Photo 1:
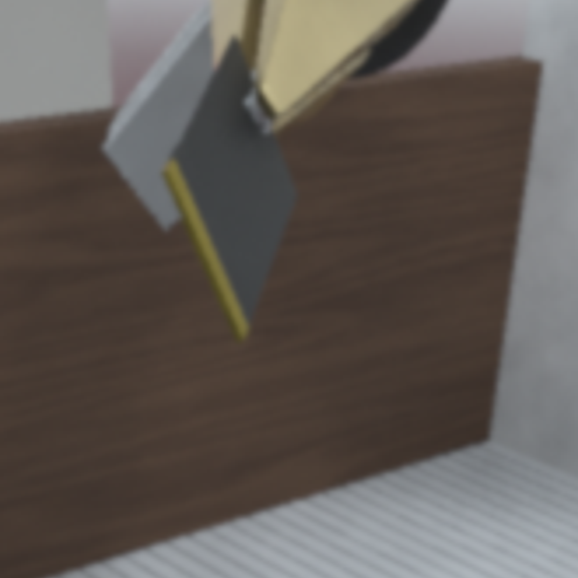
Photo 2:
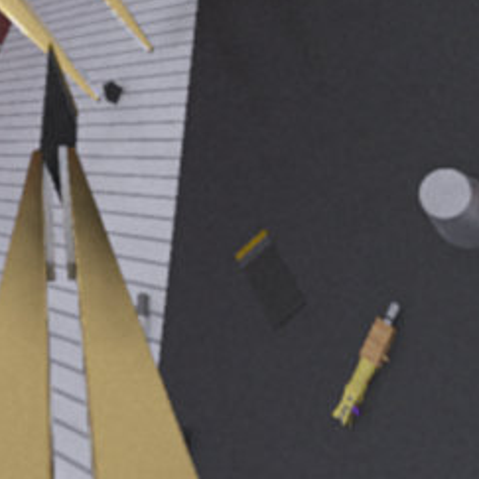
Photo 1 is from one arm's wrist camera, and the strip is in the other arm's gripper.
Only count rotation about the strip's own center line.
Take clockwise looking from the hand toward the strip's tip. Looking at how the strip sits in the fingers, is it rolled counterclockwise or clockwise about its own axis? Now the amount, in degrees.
counterclockwise, 17°

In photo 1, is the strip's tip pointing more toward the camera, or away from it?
toward
